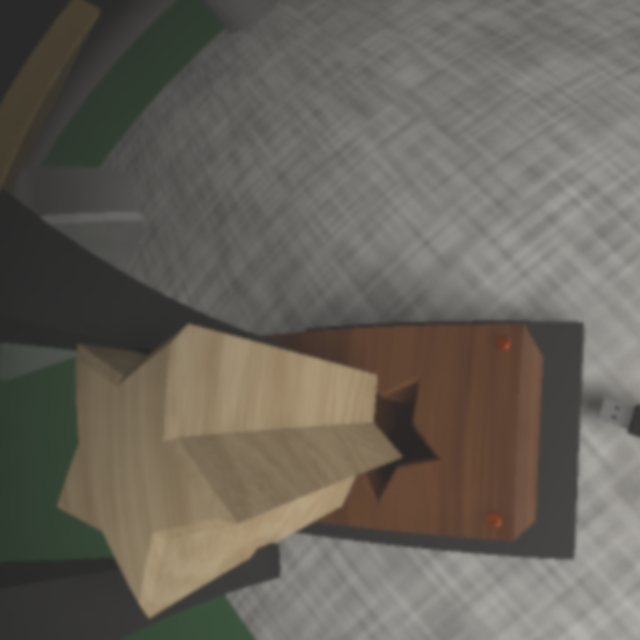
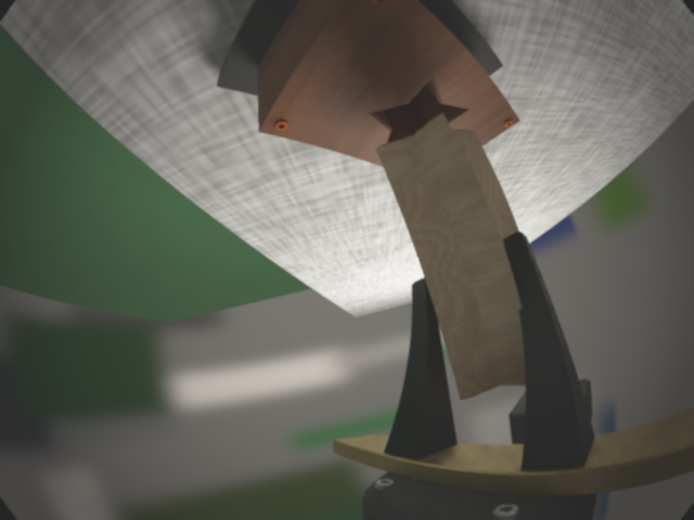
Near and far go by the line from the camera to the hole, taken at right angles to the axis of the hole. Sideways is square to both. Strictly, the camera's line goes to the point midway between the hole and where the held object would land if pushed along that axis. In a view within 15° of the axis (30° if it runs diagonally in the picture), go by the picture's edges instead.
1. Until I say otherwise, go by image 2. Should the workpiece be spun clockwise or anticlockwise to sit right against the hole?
clockwise
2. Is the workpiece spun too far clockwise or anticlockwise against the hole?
anticlockwise
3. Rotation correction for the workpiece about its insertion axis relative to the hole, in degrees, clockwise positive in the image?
+2
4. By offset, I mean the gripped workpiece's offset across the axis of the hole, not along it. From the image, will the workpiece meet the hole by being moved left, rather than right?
No
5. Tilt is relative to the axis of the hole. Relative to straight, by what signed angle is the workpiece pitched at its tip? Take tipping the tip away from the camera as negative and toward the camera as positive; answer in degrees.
+12°
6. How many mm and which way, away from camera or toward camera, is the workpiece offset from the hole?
4.4 mm toward the camera.
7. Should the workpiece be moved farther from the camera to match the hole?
Yes
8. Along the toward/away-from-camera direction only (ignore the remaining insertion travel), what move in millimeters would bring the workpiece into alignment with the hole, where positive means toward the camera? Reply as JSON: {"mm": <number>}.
{"mm": -4.4}
